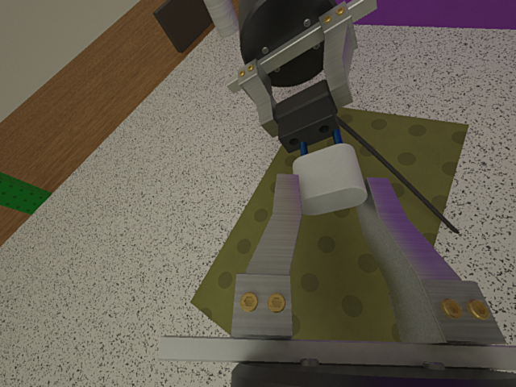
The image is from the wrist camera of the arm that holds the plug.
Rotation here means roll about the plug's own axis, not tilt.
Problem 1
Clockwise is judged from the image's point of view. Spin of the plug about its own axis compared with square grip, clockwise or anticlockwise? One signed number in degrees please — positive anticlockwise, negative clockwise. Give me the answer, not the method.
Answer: +31
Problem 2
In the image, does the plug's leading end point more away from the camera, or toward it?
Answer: Away
